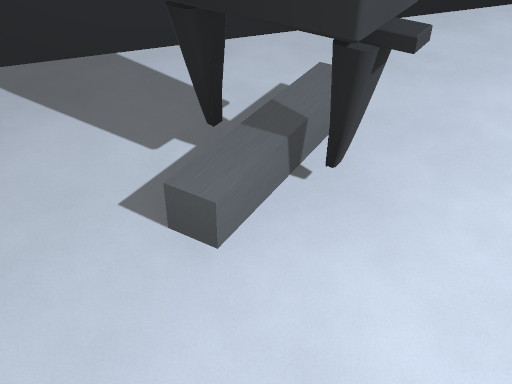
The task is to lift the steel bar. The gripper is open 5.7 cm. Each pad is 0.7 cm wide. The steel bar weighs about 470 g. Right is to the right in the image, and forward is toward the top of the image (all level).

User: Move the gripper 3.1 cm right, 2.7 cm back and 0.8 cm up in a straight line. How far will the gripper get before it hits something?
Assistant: About 1.9 cm
